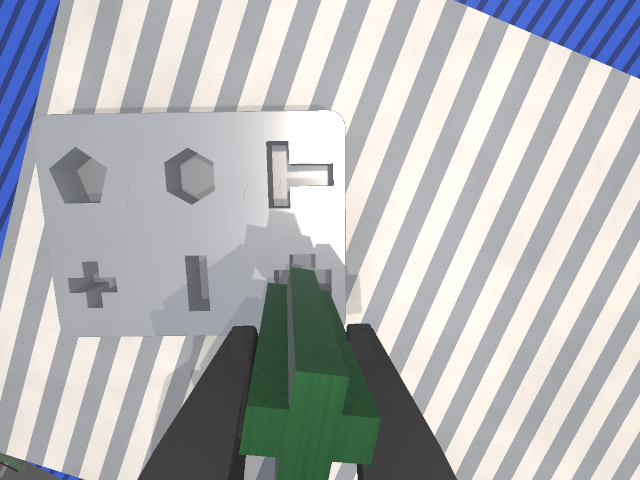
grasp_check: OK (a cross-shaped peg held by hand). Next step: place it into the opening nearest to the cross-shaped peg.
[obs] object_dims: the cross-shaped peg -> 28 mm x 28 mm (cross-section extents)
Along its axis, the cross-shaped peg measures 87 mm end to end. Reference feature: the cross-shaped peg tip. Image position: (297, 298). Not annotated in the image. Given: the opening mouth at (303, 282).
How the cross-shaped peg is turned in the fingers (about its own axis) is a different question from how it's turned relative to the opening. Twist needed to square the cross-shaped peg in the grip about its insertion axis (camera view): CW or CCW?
CCW
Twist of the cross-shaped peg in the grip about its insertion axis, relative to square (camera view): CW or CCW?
CW
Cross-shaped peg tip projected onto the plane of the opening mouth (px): (300, 280)
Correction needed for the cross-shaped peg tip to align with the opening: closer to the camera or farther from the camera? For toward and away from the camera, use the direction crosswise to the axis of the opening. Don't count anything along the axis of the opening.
Farther
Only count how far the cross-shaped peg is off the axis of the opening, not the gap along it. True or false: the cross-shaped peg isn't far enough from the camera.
True
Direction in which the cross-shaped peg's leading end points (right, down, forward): [-0.10, -0.16, 0.98]
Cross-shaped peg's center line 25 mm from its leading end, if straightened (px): (292, 320)
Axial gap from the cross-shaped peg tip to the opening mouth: 29.7 mm
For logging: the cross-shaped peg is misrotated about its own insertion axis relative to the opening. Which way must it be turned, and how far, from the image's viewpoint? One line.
counterclockwise 10.9 degrees
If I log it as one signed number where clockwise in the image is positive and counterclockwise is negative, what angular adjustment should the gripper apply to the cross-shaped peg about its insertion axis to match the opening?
-10.9°
